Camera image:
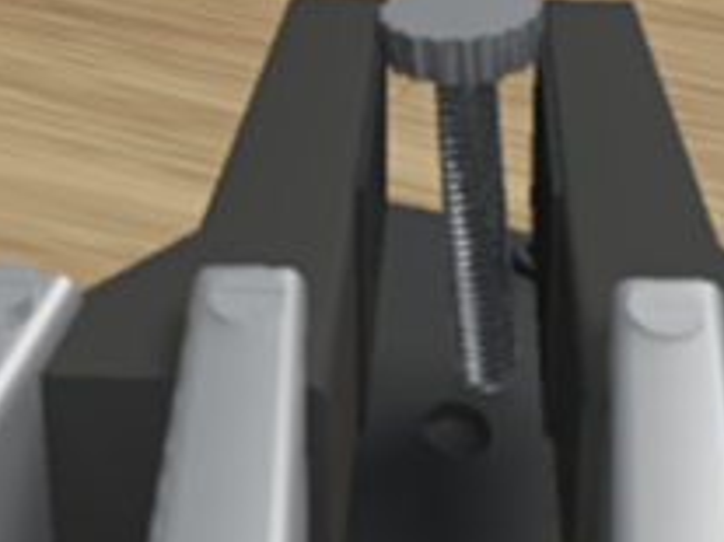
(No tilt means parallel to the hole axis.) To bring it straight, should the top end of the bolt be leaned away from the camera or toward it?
Lean it 4 degrees toward the camera.
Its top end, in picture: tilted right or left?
left
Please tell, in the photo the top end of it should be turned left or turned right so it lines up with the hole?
right
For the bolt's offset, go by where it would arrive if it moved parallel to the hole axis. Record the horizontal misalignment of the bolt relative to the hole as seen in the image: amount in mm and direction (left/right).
1.4 mm right
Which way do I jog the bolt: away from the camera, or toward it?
toward
